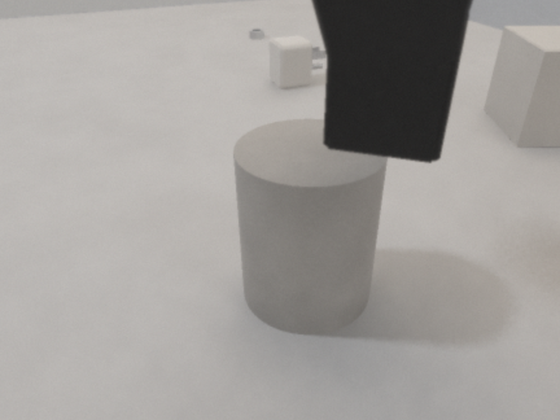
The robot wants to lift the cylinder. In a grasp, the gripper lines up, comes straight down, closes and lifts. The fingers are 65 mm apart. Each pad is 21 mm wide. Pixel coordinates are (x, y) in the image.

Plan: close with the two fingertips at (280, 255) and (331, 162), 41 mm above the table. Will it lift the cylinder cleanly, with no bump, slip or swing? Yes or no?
Yes
